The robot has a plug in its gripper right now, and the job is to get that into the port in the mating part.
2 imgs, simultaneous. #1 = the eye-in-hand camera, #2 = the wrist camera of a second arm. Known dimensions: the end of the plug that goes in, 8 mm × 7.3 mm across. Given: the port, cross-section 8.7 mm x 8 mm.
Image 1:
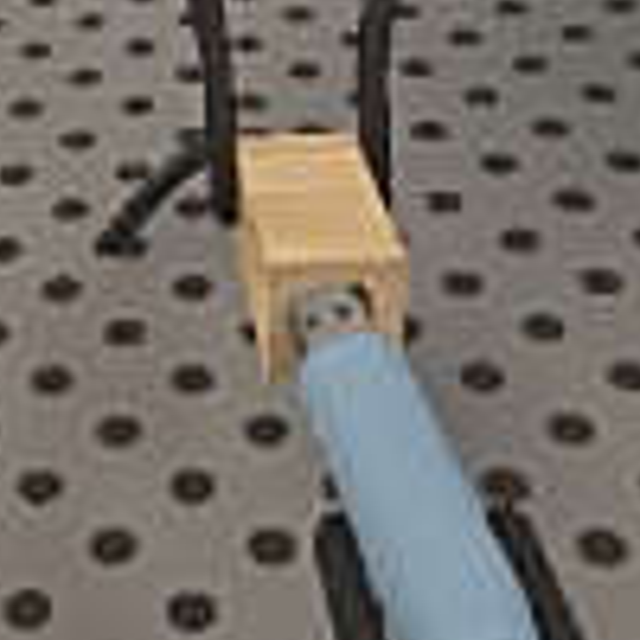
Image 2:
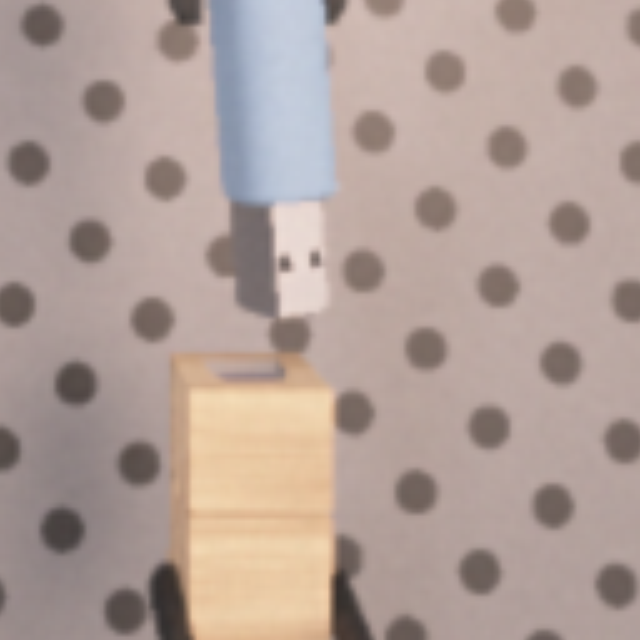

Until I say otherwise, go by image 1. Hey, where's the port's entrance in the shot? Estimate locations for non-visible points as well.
[336, 318]
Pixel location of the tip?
[322, 314]
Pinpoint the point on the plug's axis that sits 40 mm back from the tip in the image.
[445, 588]
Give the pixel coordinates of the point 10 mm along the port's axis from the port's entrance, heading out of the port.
[354, 370]
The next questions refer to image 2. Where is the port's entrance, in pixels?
[247, 370]
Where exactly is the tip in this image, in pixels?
[286, 309]
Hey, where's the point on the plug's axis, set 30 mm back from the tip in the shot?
[266, 26]
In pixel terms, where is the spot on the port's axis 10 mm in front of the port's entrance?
[248, 280]
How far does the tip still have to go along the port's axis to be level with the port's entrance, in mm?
8.1 mm
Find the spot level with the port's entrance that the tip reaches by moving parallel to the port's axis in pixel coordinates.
[286, 385]
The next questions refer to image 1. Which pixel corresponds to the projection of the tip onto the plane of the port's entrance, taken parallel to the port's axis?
[309, 274]
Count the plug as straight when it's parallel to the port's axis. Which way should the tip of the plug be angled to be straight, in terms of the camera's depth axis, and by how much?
Away from the camera, 2°
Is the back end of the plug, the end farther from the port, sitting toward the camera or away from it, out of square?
Away from it
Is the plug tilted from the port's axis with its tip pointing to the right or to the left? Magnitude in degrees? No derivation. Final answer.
left, 4°
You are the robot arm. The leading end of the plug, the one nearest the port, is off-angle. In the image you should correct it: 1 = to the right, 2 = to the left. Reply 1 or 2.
1
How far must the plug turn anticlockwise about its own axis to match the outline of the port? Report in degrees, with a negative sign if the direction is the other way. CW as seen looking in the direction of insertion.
-16
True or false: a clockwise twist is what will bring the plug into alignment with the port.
True
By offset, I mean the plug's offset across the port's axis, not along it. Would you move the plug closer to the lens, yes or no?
No
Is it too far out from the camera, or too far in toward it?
Too far in toward the camera, 6.2 mm.
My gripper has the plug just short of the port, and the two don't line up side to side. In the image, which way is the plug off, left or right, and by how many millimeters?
Left, 1.2 mm
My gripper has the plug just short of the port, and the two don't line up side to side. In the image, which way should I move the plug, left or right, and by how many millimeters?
Right, 1.2 mm
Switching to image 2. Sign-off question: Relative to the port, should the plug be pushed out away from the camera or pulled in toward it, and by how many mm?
Out away from the camera, 4.7 mm
